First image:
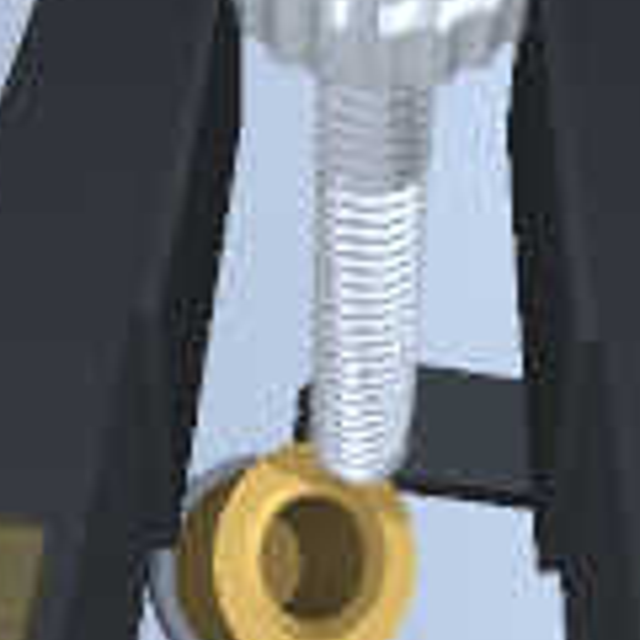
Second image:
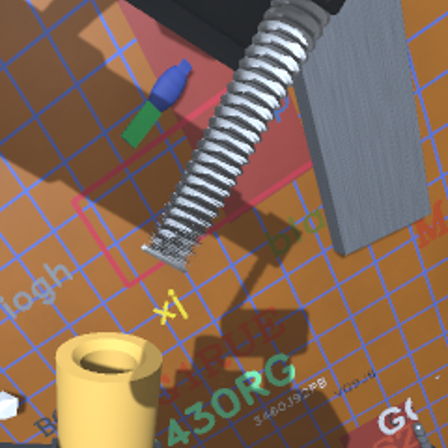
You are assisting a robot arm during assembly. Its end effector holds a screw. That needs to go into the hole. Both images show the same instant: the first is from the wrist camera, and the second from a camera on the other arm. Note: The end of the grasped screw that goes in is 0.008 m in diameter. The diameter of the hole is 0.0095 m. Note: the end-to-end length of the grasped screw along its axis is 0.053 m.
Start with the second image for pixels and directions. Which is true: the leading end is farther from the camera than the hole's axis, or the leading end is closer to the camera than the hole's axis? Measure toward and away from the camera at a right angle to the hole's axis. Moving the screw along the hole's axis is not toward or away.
farther
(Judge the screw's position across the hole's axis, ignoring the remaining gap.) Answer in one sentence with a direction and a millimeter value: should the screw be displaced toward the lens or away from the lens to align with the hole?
It should be displaced 0.8 mm toward the lens.
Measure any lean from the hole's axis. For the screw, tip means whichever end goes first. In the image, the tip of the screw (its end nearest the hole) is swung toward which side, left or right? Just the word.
left
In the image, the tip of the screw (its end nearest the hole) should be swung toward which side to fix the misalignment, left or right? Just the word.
right
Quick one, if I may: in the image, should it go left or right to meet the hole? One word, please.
left
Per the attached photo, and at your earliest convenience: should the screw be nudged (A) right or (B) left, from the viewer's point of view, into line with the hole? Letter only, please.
B
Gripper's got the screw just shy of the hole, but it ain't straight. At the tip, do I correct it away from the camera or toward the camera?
Away
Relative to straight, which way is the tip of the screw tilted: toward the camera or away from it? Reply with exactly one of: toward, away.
toward
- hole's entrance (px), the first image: x=316, y=556
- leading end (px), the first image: x=360, y=438
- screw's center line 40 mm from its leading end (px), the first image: x=376, y=63
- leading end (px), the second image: x=163, y=261
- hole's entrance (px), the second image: x=108, y=355
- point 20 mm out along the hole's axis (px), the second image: x=112, y=232
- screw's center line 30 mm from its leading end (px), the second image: x=275, y=56
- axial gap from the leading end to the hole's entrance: 15.8 mm
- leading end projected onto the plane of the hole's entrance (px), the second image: x=155, y=355
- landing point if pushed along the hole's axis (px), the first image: x=322, y=455
